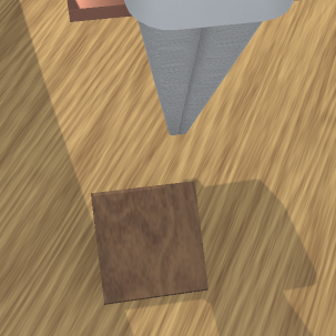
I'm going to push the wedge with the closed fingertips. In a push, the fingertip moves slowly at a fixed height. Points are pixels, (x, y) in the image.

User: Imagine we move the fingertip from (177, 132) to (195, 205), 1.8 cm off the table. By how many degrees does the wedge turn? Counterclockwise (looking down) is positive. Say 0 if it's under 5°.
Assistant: -17
